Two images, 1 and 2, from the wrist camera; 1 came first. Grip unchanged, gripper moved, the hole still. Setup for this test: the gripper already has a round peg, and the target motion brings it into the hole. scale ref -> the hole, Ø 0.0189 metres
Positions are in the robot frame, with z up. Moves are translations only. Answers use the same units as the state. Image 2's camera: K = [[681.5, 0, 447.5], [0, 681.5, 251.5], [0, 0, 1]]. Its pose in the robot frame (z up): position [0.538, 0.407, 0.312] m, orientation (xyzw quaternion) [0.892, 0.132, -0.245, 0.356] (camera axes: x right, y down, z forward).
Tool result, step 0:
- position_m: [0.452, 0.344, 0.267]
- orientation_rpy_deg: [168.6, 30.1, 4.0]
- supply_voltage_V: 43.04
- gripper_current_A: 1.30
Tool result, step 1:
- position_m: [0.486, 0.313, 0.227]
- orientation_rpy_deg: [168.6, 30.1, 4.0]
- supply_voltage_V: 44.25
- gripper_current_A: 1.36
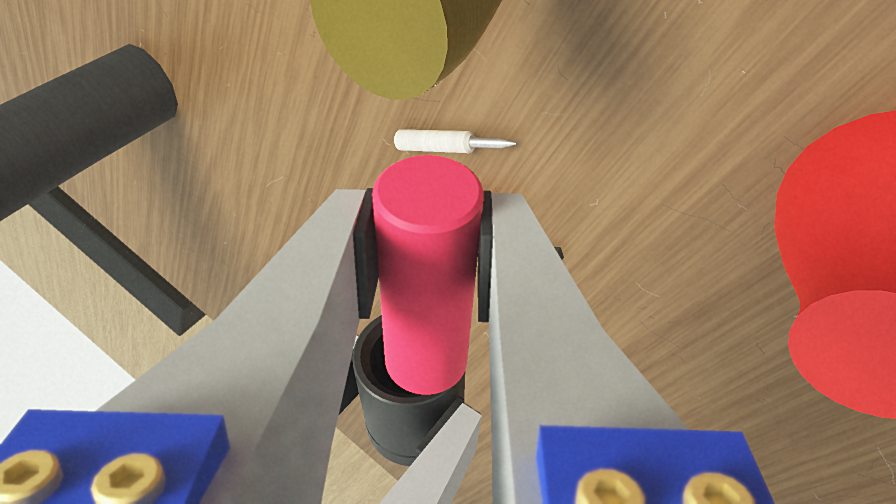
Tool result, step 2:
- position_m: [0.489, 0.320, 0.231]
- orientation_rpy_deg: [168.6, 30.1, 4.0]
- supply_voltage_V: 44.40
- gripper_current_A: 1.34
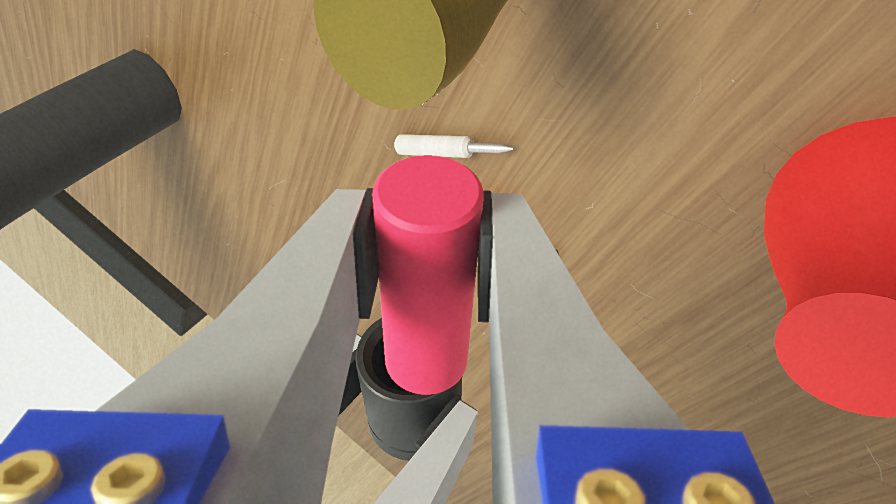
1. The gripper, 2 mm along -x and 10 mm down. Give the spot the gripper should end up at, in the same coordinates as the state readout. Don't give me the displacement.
[0.487, 0.320, 0.221]
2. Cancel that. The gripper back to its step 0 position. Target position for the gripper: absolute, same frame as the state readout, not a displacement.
[0.452, 0.344, 0.267]
